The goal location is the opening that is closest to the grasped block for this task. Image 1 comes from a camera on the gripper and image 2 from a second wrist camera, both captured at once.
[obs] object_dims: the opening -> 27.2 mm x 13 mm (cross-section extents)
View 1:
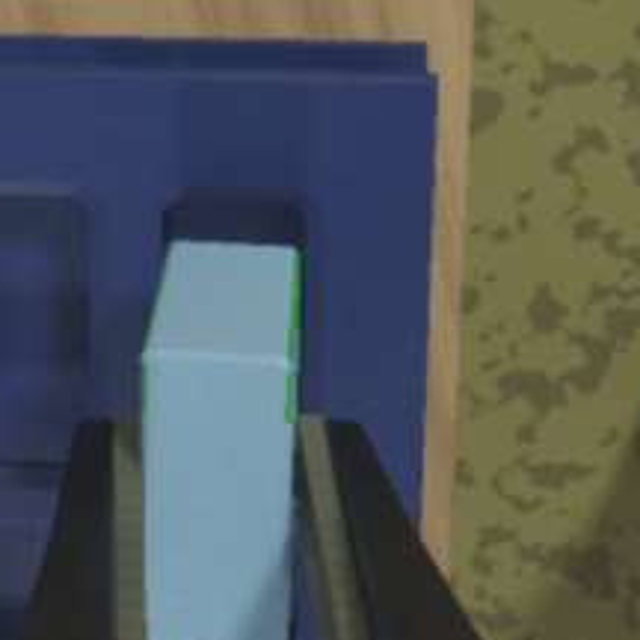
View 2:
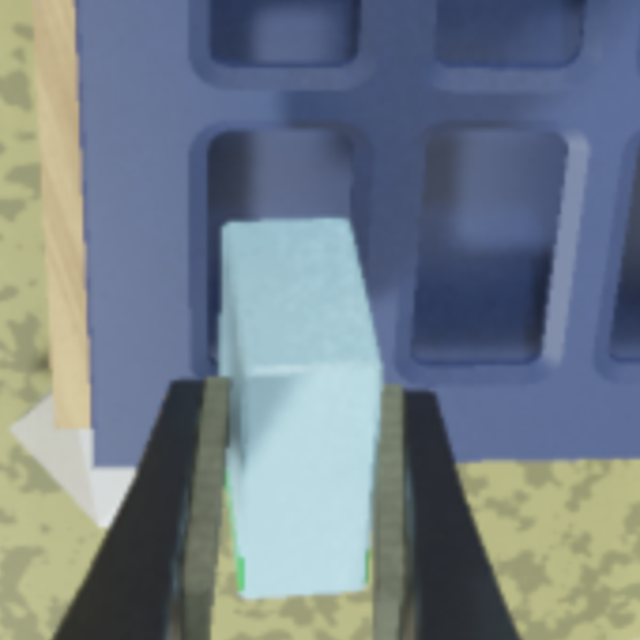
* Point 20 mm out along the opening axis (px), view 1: (229, 460)
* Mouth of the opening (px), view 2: (278, 261)
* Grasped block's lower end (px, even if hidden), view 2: (282, 333)

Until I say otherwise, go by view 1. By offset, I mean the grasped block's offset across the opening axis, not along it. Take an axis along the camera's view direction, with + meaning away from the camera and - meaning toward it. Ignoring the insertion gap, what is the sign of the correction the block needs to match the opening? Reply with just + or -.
+

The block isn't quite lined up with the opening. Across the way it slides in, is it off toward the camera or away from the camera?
toward

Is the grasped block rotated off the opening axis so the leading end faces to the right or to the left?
Right
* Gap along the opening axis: 9 mm
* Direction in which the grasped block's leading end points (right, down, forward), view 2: [-0.17, -0.61, 0.77]
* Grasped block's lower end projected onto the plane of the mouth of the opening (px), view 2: (278, 272)
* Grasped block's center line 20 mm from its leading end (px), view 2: (308, 484)
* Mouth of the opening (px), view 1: (231, 345)
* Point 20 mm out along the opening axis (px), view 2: (289, 401)
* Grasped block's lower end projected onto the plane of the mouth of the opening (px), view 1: (232, 332)
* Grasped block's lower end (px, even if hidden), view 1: (231, 380)
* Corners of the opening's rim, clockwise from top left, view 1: (160, 202), (307, 206), (300, 483), (159, 477)
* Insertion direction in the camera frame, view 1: [0.09, -0.22, 0.97]
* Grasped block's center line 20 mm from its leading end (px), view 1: (214, 509)

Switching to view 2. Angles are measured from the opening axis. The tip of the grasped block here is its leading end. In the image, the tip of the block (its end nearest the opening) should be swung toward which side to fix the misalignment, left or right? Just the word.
right
